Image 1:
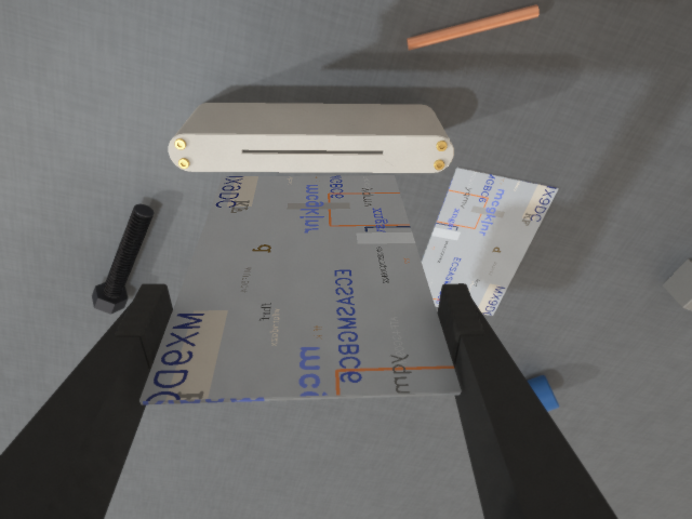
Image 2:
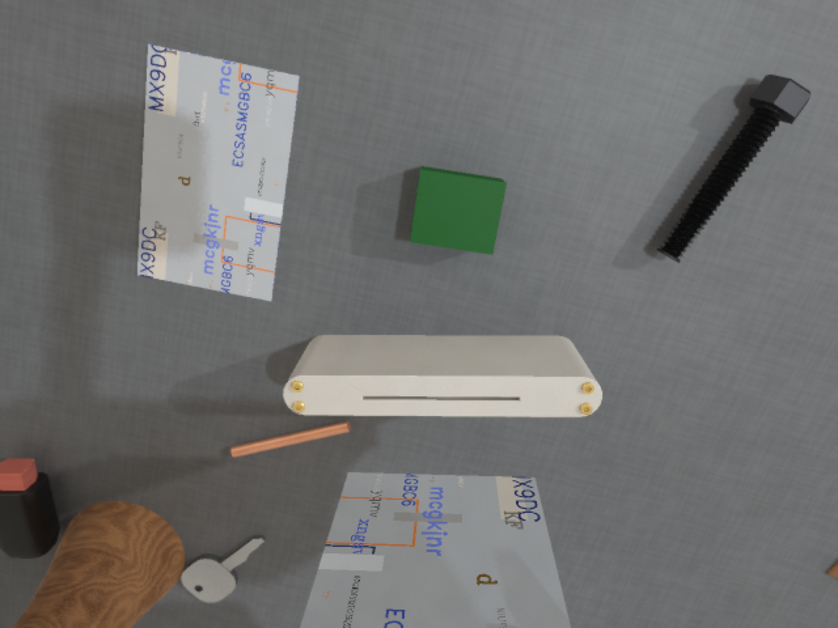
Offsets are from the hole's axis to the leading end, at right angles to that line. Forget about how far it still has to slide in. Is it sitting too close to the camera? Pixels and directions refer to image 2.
No
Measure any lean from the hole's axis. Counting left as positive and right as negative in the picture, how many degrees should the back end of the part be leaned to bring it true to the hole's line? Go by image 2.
-2°
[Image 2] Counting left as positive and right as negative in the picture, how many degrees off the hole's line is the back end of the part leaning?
2°
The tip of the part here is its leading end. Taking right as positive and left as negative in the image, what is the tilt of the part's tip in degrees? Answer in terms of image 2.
2°
